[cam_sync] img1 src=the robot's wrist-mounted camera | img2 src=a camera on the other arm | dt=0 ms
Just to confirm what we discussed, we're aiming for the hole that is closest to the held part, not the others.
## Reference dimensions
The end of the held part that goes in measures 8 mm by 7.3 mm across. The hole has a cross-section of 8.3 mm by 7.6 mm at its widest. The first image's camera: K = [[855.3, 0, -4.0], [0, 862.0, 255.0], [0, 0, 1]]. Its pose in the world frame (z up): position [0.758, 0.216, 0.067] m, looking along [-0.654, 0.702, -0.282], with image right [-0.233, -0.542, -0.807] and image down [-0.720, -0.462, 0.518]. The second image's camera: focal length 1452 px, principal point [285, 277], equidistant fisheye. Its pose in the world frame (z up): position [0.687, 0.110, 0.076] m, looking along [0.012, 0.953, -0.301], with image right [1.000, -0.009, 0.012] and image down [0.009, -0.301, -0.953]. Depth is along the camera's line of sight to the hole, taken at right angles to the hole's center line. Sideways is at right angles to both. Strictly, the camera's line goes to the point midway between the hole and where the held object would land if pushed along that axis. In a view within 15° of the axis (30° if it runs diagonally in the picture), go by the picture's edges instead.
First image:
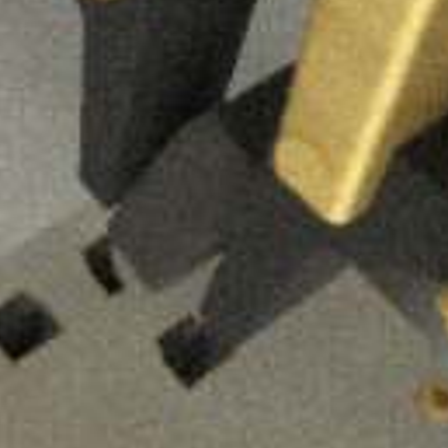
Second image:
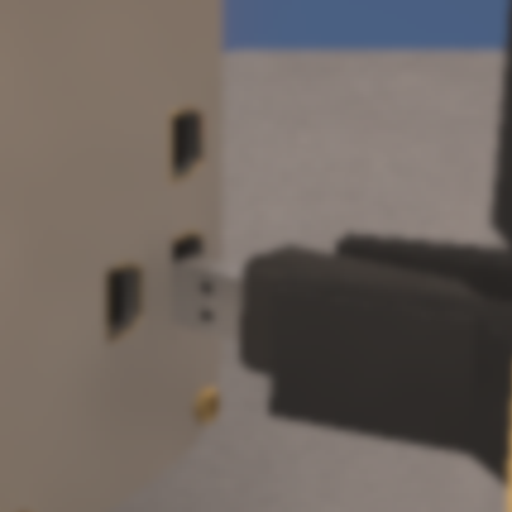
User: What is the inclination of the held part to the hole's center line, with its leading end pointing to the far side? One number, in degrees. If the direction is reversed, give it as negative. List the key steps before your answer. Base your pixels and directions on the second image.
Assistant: If it were straight, the held part would be seen about 62° from end-on
It's seen about 52° from end-on
Its rear end leans 62 - 52 = 10° to the near side, so its leading end points to the far side
Final answer: 10
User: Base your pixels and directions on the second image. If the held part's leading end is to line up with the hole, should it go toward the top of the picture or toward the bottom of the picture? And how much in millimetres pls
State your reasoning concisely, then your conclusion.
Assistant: Leading end at [190, 286], hole at [187, 265]
Gap along the axis ≈ 1.9 mm
Pushed straight in, it lands at [177, 284]
Its miss has a component of 20.4 px toward the bottom of the picture
Scale that way ≈ 7.79 px/mm
Offset = 20.4 / 7.79 = 2.6 mm
Final answer: up, 2.6 mm
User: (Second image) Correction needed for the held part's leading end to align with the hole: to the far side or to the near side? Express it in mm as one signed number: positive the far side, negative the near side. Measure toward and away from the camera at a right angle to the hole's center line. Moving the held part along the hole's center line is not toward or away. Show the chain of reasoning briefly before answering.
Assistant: The second image: leading end at [190, 286], hole at [187, 265]
The first image: leading end at [141, 261], hole at [116, 260]
Let g be the gap along the axis, d the offset away from the second image's camera, and s the offset downward in the second image
s ≈ 2.6 mm
In the second image it looks 0.7 mm out along the axis: 0.88 g + 0.47 d = 0.7
In the first image it looks 3.2 mm across the axis (right is positive): -0.61 d + 0.8 s = 3.2
Solving: g = 1.8 mm, d = -1.8 mm
Final answer: 1.8
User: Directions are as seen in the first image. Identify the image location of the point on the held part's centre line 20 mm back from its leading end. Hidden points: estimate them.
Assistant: [195, 209]
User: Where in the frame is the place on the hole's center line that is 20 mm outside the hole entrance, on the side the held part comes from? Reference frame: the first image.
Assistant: [143, 184]
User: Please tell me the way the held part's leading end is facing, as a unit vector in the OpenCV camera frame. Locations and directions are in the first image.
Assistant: [-0.14, 0.30, 0.94]
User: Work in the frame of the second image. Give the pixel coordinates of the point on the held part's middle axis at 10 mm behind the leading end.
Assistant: [252, 302]
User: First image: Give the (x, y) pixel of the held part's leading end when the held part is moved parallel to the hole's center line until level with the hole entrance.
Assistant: [138, 267]
